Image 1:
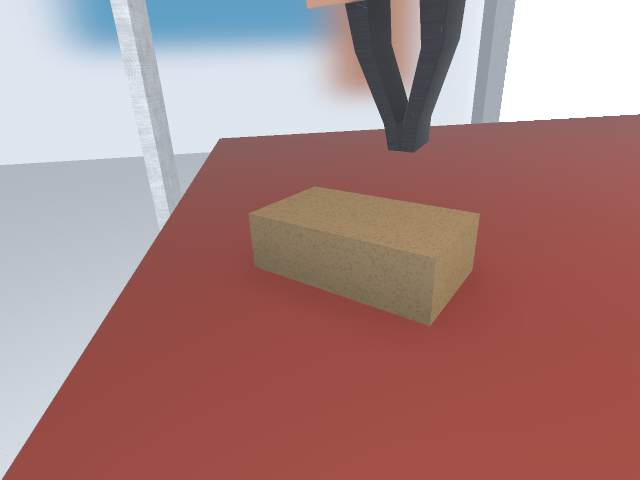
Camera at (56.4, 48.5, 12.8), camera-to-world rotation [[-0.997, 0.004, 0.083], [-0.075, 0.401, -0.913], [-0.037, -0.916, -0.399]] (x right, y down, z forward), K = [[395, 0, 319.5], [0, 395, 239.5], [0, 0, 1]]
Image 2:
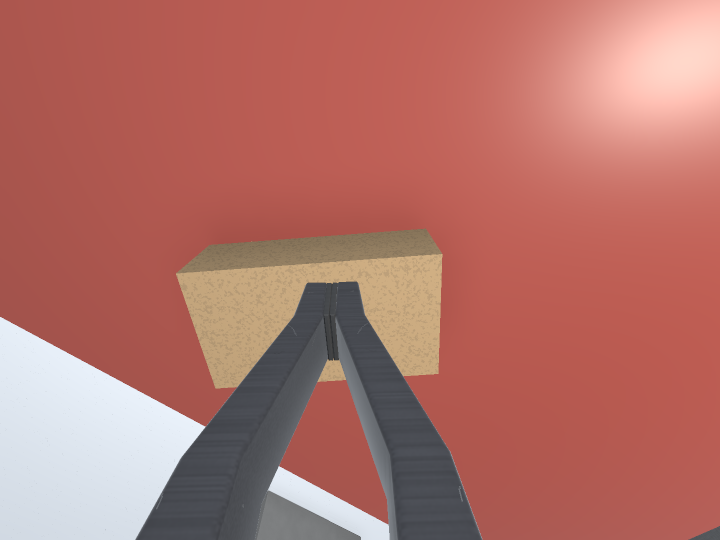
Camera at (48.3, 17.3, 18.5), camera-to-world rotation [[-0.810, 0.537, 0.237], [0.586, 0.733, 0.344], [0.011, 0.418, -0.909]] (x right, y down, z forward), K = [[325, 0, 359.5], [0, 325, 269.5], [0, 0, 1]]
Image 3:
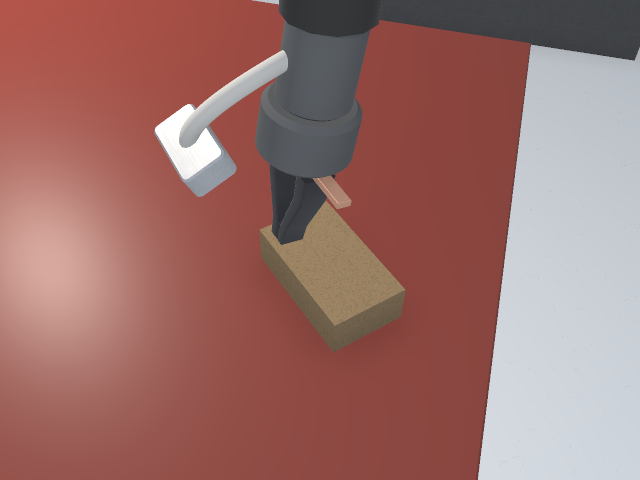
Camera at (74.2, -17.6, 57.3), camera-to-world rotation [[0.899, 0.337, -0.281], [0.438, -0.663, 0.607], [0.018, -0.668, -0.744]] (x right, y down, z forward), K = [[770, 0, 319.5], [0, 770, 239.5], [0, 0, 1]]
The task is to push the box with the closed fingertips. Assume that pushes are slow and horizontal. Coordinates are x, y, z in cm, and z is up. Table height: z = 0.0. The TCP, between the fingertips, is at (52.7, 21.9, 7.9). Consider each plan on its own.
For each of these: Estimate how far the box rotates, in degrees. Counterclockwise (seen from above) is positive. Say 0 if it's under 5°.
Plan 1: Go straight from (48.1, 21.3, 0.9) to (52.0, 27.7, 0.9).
-40
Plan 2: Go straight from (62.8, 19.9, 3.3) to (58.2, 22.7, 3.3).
0
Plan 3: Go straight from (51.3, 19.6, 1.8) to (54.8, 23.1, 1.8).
0
